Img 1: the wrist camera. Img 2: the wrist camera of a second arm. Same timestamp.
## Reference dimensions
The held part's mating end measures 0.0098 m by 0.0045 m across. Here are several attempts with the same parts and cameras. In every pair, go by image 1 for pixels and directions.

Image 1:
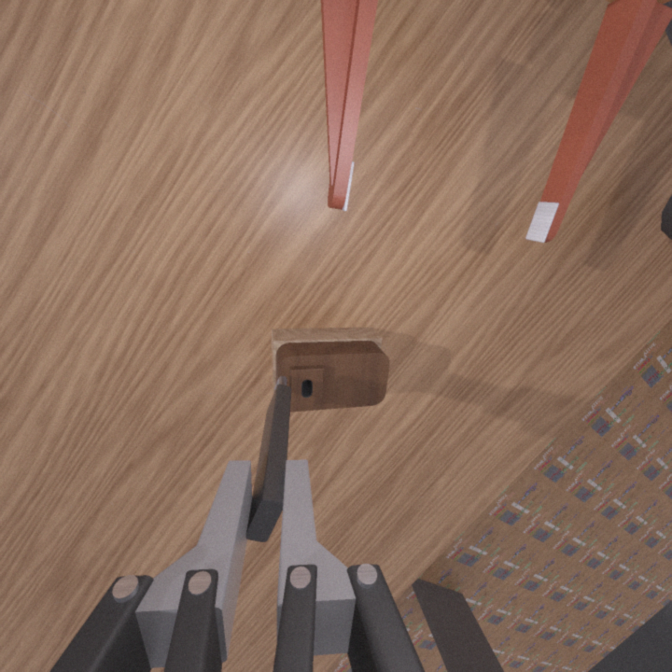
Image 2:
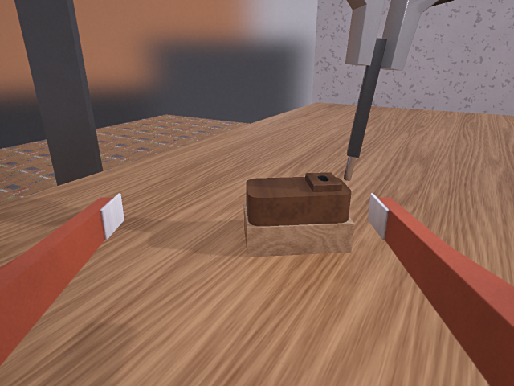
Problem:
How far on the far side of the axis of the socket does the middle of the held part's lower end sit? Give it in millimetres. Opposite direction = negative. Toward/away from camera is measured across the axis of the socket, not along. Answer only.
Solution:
-7.5

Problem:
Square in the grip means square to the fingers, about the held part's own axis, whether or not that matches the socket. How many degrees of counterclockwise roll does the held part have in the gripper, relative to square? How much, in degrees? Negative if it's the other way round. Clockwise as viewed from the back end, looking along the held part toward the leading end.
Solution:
-19

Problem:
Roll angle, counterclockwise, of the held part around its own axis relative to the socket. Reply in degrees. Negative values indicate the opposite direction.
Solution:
-19
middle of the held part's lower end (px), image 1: (281, 383)
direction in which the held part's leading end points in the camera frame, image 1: [-0.09, -0.39, 0.92]
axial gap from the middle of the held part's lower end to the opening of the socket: 0.9 mm

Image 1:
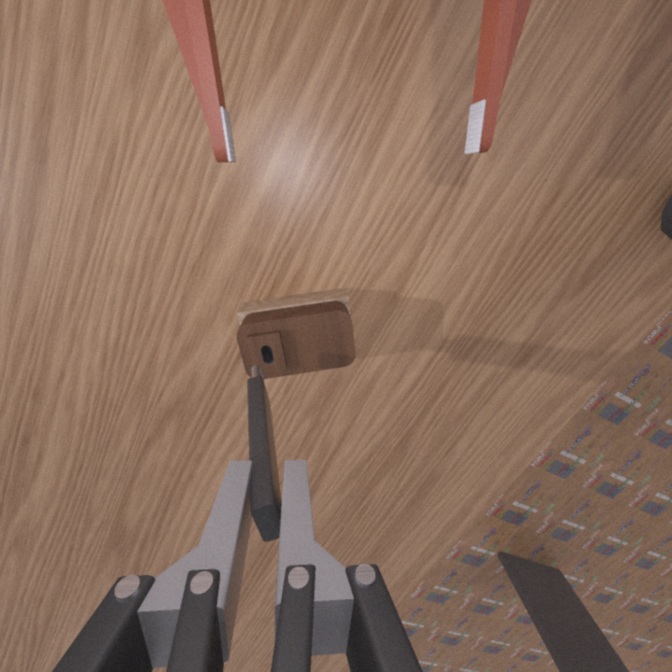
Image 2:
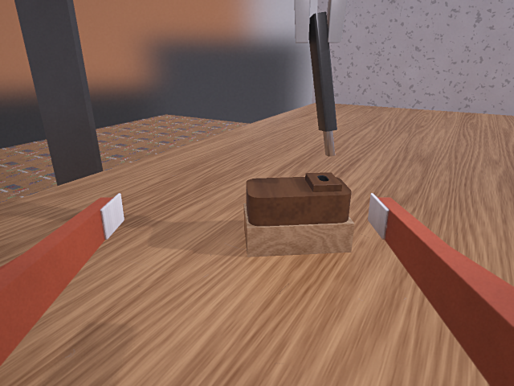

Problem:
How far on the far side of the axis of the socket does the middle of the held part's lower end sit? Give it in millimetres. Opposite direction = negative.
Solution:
3.8

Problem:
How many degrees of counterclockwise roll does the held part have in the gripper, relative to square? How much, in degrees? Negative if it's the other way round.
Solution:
12

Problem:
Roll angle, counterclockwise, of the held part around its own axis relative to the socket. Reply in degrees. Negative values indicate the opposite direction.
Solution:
1
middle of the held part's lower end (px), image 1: (257, 372)
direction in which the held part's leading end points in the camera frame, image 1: [-0.24, -0.49, 0.84]
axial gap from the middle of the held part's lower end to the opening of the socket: 14.4 mm

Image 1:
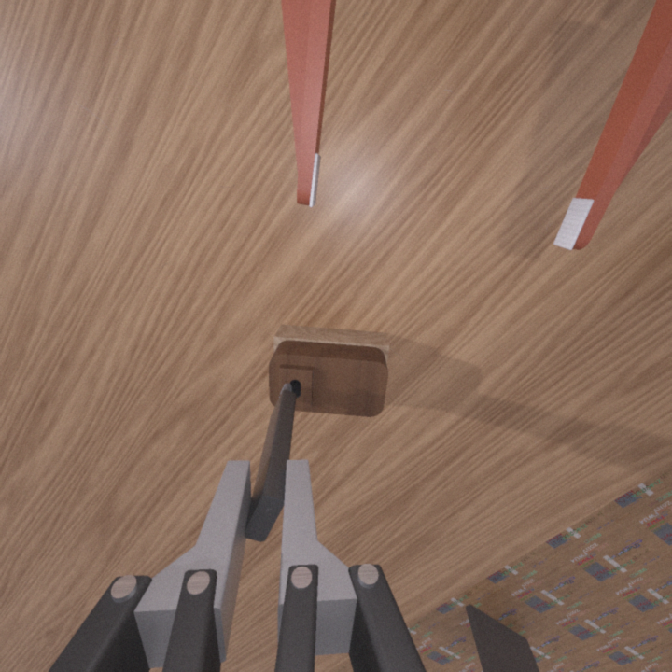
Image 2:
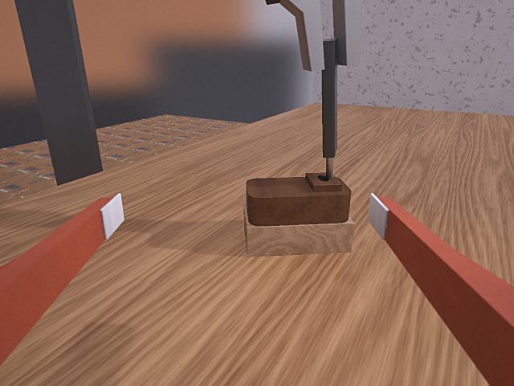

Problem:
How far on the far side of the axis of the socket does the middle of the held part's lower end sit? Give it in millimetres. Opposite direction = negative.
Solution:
2.2

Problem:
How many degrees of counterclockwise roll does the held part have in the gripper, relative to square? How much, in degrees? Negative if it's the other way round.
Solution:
-22

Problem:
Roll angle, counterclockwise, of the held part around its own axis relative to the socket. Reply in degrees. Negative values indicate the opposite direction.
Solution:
-22
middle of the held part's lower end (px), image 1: (285, 390)
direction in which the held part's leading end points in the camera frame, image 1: [-0.06, -0.33, 0.94]
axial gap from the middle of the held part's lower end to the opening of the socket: 0.9 mm

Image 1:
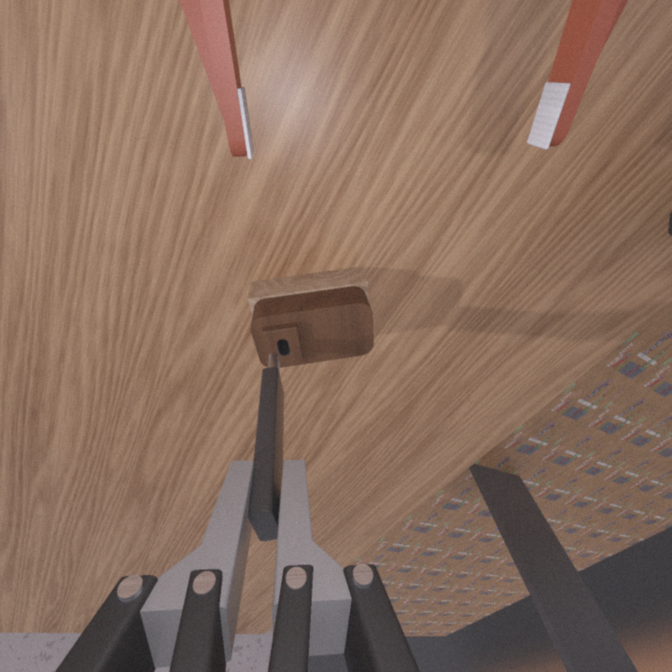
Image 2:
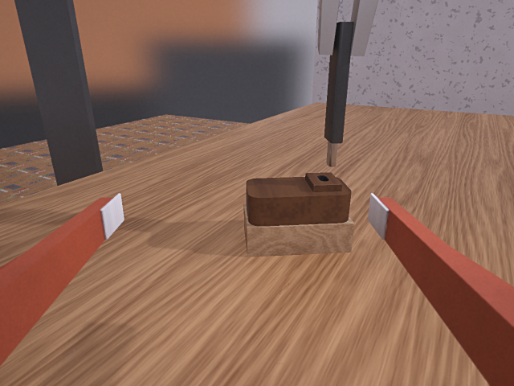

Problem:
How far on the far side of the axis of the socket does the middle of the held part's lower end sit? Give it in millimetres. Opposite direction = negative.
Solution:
1.1

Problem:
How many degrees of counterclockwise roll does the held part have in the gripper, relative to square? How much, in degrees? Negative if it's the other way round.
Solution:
10

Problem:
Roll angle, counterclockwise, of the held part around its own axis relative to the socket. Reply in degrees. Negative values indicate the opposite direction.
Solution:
-1
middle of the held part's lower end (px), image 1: (274, 359)
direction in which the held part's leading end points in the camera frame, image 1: [-0.11, -0.59, 0.80]
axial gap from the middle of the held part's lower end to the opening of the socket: 8.7 mm

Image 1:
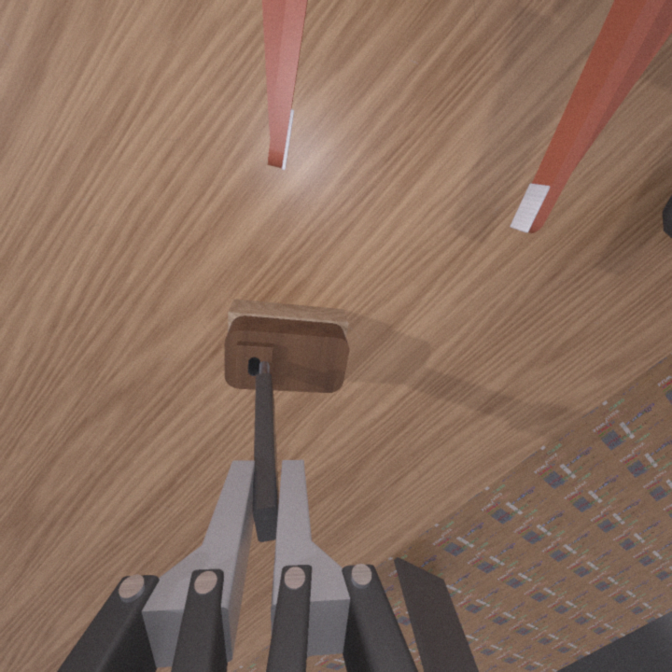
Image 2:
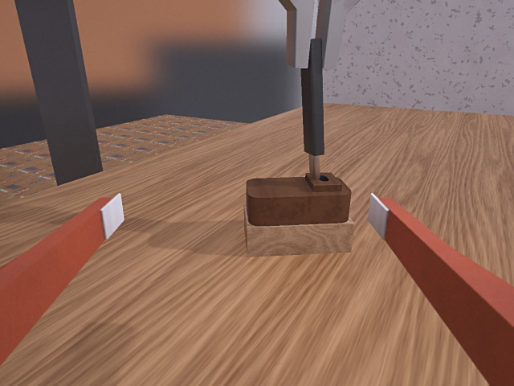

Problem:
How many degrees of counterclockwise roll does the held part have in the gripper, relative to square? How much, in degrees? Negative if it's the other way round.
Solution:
4

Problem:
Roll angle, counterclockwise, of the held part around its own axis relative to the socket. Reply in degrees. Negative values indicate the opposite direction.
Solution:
9
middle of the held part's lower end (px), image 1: (264, 368)
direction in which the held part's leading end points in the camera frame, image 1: [-0.19, -0.52, 0.83]
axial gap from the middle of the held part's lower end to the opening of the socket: 0.6 mm

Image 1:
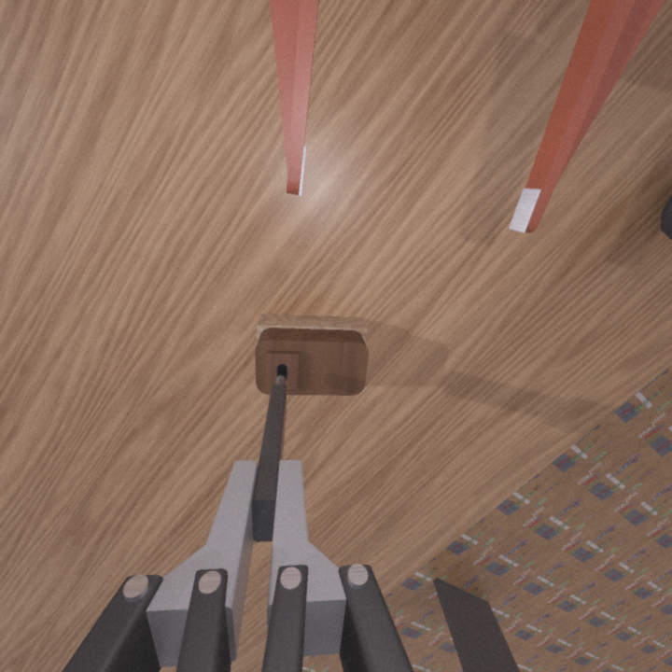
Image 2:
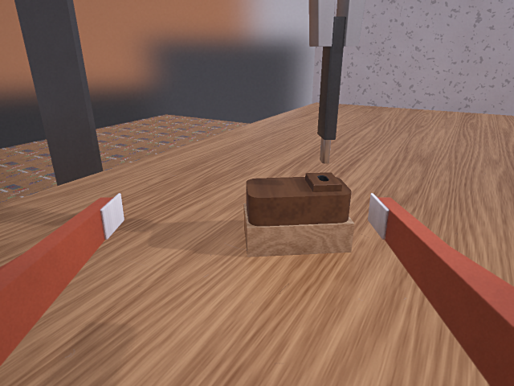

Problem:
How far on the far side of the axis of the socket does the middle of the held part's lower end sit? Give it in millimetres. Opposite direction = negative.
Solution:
0.0

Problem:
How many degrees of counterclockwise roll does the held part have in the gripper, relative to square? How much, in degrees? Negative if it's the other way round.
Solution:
0

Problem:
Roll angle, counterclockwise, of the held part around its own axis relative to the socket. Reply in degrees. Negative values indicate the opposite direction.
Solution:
0
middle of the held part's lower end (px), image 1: (280, 383)
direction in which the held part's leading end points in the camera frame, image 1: [-0.09, -0.39, 0.92]
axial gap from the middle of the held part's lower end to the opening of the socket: 11.0 mm
